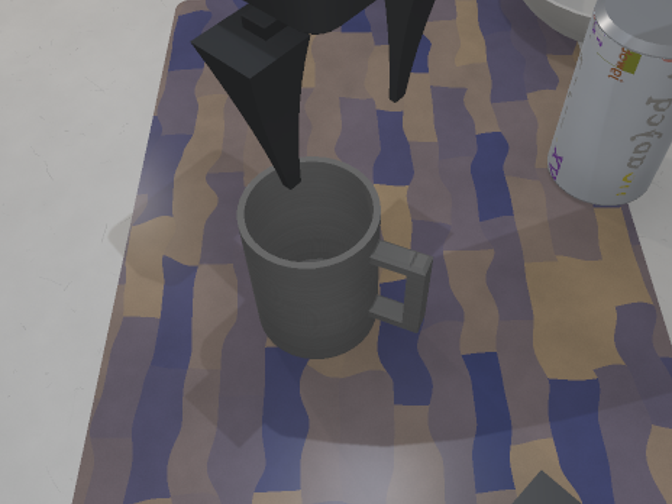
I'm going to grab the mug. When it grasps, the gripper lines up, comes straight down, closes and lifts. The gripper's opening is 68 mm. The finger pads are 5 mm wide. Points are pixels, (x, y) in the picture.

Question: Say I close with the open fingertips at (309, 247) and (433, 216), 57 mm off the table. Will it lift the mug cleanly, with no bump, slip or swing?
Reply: Yes
